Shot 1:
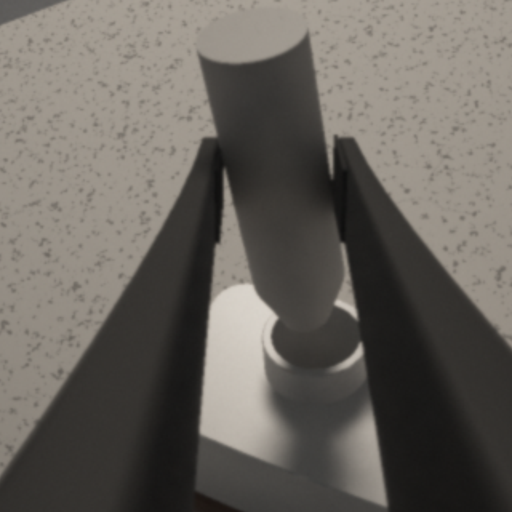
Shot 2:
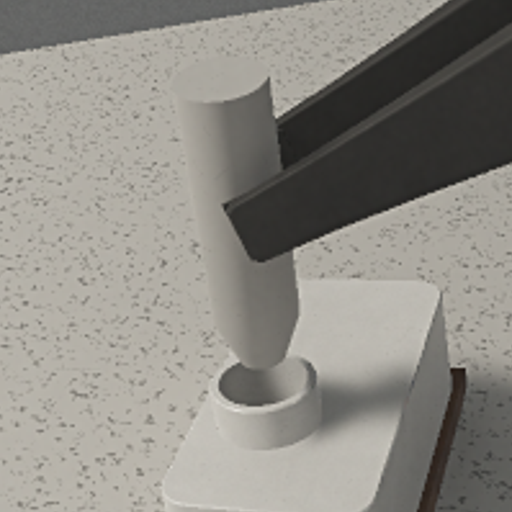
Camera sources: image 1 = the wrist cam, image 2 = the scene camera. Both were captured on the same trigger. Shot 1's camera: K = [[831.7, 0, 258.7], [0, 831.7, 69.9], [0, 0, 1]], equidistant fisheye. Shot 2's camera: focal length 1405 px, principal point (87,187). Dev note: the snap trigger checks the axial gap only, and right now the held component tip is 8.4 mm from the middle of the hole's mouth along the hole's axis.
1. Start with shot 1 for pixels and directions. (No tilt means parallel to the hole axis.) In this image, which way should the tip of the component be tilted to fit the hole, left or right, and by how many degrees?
Left, 6 degrees
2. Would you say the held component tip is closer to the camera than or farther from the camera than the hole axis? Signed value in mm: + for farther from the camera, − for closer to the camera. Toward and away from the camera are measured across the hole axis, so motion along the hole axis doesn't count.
-0.8
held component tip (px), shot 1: (306,313)
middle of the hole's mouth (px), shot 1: (315,334)
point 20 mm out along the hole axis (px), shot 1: (314,275)
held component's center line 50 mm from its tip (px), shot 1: (272,139)
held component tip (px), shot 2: (262,354)
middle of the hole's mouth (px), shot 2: (262,380)
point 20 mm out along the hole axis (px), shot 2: (250,308)
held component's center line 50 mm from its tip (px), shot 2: (234,174)
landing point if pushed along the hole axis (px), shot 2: (267,384)
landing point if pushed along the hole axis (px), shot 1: (306,337)
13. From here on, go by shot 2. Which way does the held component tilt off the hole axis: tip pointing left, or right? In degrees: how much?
left, 1 degree
